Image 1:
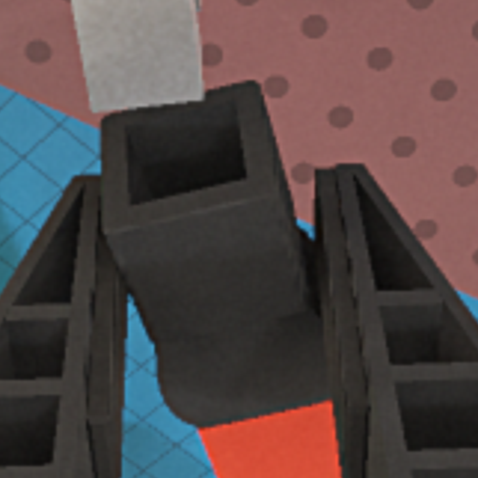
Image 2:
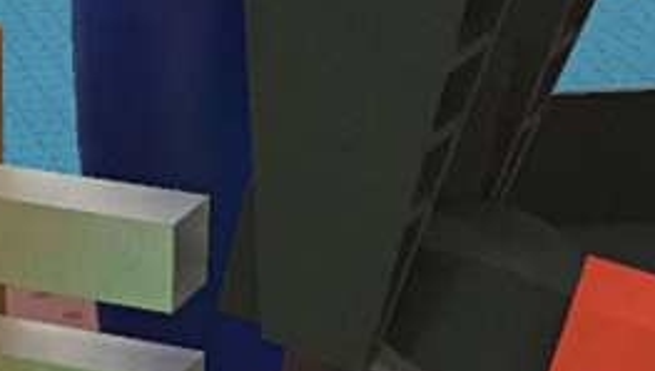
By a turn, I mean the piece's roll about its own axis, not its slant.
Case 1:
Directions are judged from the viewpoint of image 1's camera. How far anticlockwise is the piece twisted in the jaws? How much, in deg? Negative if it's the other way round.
4
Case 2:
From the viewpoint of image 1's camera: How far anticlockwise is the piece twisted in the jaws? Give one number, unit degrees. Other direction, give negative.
4
